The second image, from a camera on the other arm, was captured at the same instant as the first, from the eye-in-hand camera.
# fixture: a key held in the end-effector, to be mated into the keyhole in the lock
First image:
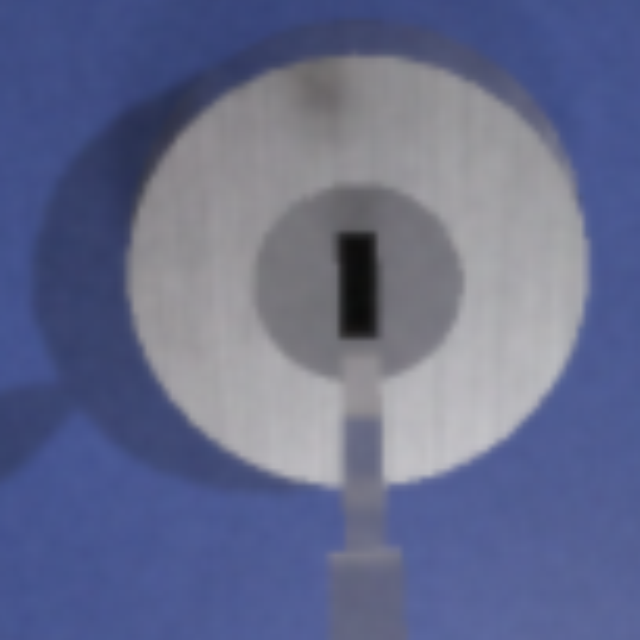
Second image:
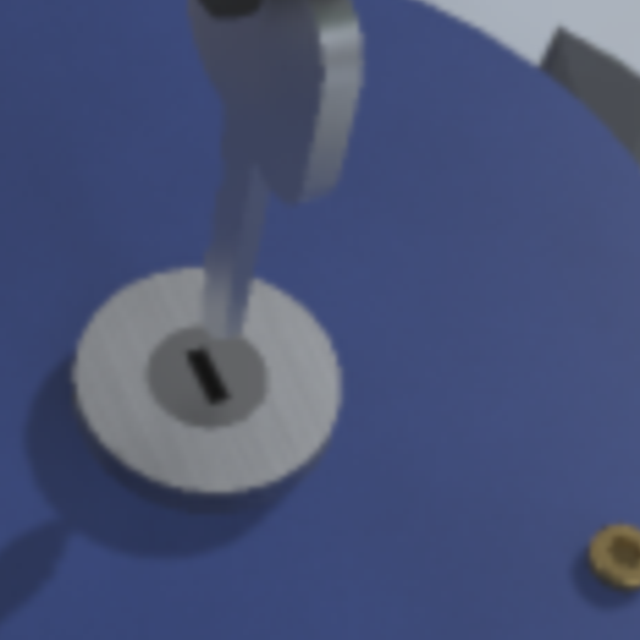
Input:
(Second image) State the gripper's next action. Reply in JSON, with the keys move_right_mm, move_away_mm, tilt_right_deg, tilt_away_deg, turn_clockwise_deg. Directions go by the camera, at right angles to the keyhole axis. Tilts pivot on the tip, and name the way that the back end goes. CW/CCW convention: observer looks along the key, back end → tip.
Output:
{"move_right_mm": 0.0, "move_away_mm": 0.0, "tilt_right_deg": 0, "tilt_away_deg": 0, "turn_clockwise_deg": 0}
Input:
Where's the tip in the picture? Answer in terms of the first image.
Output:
[360, 367]
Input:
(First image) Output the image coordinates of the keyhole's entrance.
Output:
[358, 286]
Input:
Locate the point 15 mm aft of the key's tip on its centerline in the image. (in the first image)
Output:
[364, 514]
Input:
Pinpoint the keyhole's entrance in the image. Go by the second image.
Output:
[207, 376]
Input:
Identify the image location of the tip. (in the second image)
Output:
[216, 326]
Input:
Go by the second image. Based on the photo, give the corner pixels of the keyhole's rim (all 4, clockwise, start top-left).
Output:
[184, 353], [205, 346], [231, 399], [209, 406]
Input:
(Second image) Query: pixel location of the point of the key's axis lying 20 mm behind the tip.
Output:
[236, 208]
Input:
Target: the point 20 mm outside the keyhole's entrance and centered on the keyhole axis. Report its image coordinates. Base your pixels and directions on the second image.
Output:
[226, 265]
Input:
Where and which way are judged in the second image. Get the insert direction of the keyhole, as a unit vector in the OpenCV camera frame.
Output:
[0.00, 0.59, 0.81]
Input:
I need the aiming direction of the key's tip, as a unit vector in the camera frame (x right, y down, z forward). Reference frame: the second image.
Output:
[0.00, 0.59, 0.81]
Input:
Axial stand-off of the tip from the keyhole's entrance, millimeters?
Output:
9.3 mm
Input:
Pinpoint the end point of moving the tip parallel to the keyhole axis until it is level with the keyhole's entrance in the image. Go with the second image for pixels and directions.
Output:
[207, 376]
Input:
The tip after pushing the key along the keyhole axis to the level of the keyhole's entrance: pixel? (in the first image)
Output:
[358, 286]
